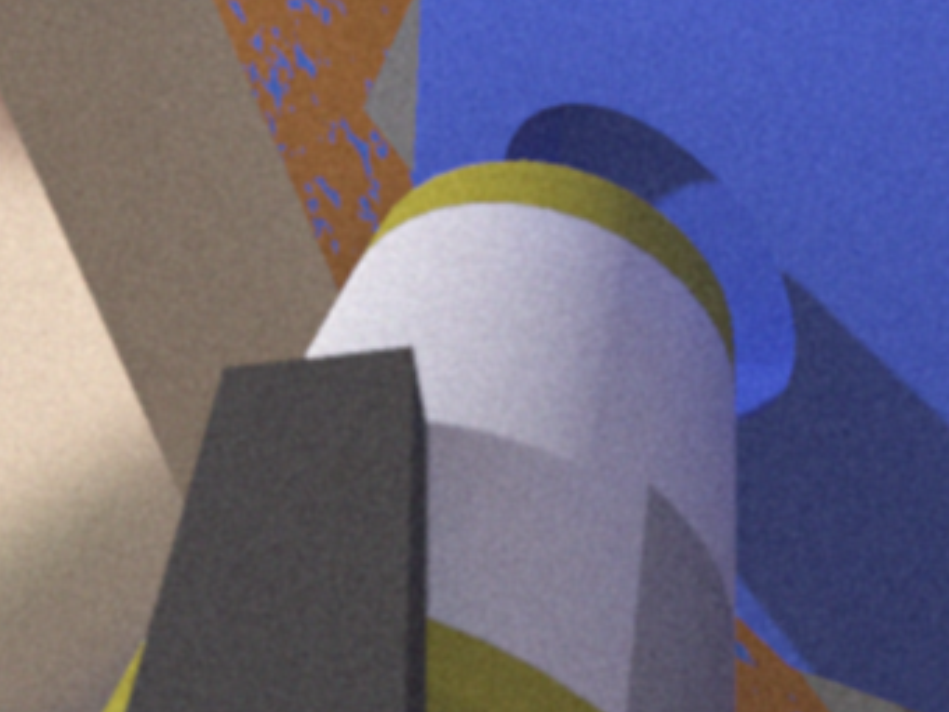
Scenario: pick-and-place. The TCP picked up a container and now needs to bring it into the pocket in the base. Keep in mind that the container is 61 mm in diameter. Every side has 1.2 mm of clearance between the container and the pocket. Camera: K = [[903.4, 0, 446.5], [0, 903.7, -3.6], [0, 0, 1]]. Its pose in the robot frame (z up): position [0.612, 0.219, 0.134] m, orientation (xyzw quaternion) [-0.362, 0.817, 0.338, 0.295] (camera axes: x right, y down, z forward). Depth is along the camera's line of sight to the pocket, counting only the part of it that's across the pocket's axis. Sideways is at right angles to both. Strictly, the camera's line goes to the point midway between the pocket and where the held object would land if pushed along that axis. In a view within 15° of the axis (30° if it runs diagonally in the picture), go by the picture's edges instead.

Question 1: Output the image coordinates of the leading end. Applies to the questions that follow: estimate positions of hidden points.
(542, 311)
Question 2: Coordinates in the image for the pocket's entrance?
(628, 264)
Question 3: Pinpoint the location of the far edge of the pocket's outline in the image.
(556, 323)
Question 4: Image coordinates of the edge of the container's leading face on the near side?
(634, 199)
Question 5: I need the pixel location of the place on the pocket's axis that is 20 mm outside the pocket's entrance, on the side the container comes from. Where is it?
(555, 325)
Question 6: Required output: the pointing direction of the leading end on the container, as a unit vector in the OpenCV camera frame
[0.28, -0.38, 0.88]
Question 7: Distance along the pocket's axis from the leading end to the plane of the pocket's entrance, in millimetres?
21 mm
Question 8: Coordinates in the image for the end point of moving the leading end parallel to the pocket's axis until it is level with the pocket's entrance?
(620, 247)
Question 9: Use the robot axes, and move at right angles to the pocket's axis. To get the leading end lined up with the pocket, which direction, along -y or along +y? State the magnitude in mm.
+y, 1 mm
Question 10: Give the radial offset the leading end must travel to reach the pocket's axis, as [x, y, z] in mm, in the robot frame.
[-3.2, 0.9, 0.0]
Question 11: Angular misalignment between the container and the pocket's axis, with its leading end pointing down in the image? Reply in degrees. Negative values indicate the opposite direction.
-23
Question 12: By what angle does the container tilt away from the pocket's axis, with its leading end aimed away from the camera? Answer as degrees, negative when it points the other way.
21
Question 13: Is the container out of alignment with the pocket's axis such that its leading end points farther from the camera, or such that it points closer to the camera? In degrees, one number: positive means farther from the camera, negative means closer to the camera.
21
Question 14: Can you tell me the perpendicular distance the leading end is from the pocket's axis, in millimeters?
3 mm
